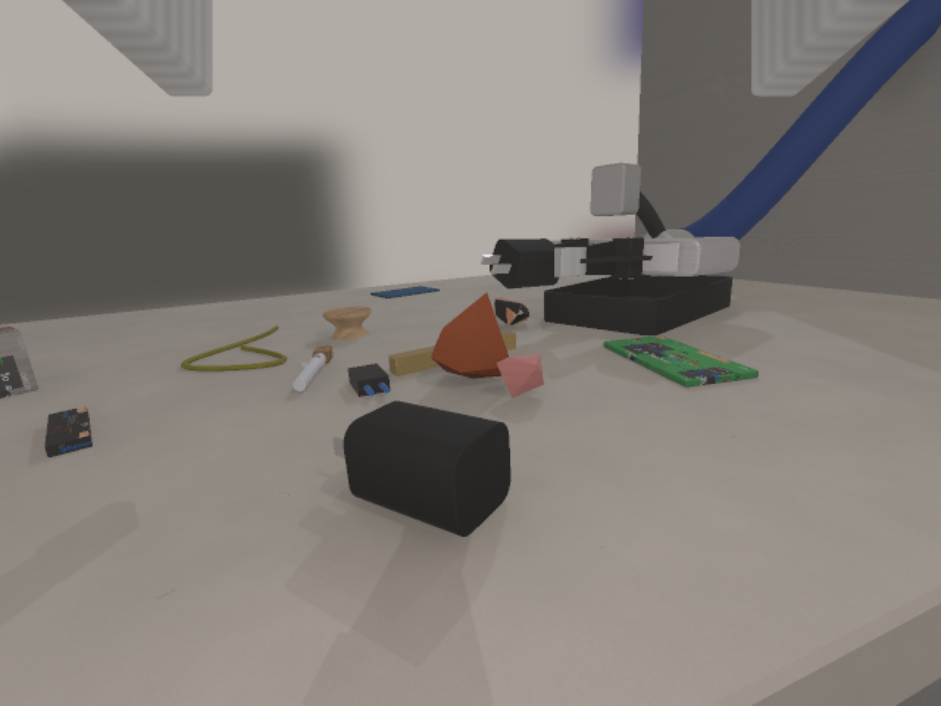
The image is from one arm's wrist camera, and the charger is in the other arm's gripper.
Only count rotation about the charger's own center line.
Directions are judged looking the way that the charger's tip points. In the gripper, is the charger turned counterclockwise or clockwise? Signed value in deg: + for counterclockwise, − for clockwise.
27
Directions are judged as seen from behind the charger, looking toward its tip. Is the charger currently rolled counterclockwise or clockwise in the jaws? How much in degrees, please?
counterclockwise, 27°
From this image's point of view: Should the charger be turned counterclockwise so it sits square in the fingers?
yes
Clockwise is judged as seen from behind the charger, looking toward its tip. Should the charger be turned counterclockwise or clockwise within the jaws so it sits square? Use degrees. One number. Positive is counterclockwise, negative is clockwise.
-27
